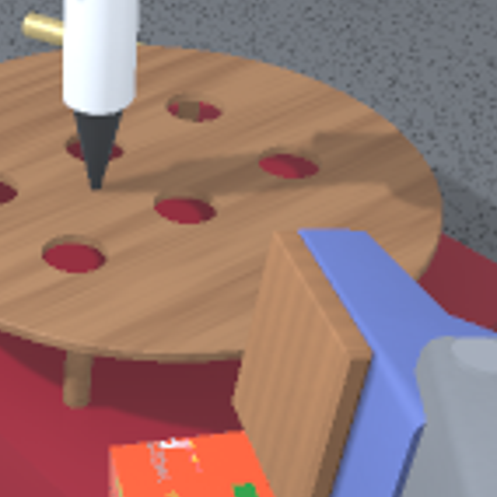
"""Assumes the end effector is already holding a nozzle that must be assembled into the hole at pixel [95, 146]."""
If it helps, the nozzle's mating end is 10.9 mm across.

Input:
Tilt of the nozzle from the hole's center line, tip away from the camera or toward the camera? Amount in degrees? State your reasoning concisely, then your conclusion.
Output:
If it were straight, the nozzle would be seen about 57° from end-on
It's seen about 58° from end-on
Its tail end leans 58 - 57 = 1° away from the camera, so its tip points toward the camera
So: toward, 1°

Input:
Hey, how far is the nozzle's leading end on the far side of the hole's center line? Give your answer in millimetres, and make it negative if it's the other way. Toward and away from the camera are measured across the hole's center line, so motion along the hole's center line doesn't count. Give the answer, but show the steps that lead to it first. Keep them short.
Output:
Tip at [95, 188], hole at [95, 146]
Gap along the axis ≈ 0.2 mm
Pushed straight in, it lands at [95, 188]
Its miss has a component of 42.2 px toward the camera
Scale that way ≈ 2.49 px/mm
Offset = 42.2 / 2.49 = 16.9 mm
So: -16.9
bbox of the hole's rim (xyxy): [64, 131, 125, 162]
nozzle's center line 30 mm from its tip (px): [99, 59]
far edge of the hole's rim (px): [96, 131]
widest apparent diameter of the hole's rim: 61 px
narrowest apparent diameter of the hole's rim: 31 px
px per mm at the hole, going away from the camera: 2.4
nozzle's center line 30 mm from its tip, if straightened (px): [105, 60]
